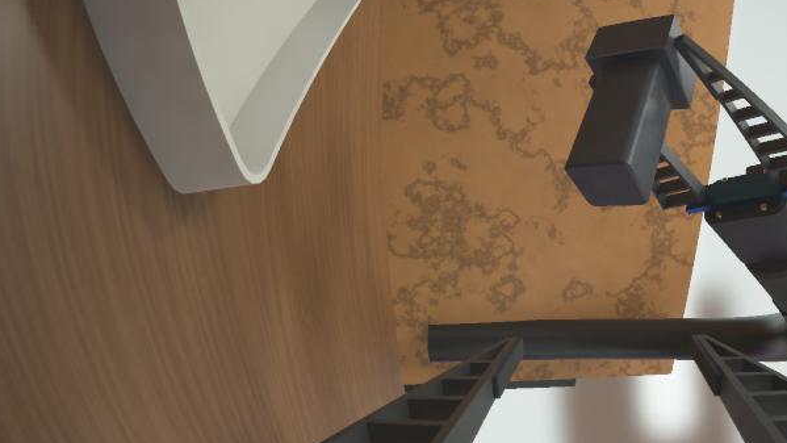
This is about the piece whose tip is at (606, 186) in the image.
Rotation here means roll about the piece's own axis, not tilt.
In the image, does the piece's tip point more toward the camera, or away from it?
Toward
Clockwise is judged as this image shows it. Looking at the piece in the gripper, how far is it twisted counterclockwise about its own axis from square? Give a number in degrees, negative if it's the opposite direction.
-17
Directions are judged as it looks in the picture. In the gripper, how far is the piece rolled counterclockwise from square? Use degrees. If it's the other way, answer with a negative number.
-17
